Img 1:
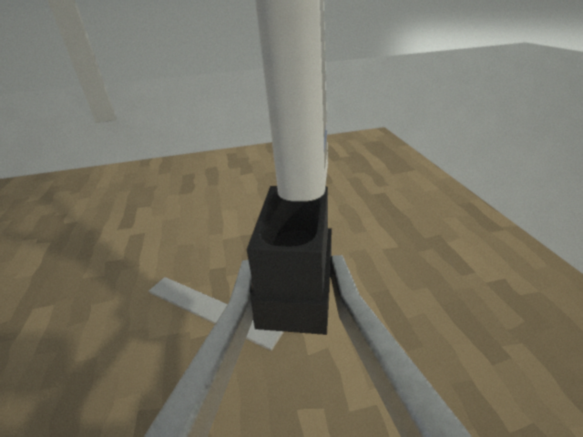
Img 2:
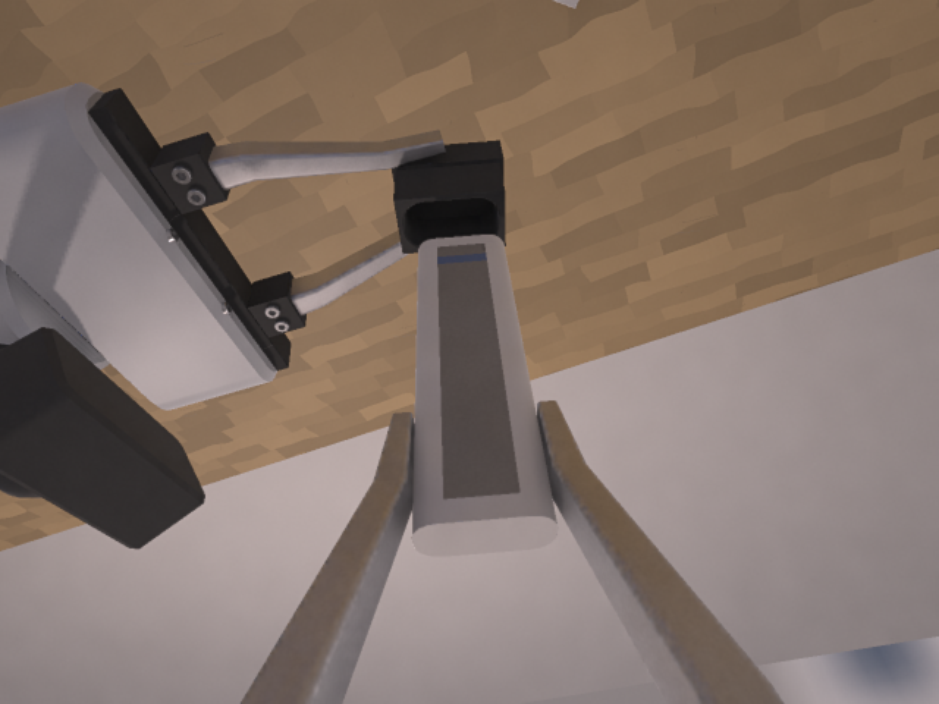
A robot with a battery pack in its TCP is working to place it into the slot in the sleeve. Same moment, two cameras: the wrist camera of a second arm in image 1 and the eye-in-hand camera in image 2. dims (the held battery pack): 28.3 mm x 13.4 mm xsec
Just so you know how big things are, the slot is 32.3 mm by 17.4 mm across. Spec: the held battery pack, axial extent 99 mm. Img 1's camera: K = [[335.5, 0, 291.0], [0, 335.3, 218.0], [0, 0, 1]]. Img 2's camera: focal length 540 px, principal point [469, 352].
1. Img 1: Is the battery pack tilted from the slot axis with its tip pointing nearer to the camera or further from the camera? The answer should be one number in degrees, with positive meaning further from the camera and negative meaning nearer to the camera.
-1

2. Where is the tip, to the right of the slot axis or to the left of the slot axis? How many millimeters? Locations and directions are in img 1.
4.6 mm right

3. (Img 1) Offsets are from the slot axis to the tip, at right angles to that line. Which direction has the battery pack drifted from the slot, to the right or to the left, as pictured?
It has drifted to the right.

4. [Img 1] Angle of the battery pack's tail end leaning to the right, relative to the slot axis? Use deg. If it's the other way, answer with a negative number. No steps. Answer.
-1
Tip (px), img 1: [304, 176]
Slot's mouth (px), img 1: [292, 213]
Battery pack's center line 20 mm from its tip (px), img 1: [300, 111]
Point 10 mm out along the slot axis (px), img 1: [290, 186]
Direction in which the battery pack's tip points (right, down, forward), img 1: [0.08, 0.82, 0.56]
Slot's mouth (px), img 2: [451, 224]
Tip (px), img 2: [461, 254]
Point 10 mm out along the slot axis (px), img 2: [452, 240]
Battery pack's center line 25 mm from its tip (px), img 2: [465, 301]
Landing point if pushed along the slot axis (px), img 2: [460, 234]
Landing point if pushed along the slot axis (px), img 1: [305, 209]

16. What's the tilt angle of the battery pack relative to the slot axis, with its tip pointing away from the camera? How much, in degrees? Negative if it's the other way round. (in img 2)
+1

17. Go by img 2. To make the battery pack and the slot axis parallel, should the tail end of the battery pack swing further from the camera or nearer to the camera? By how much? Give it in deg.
1° further
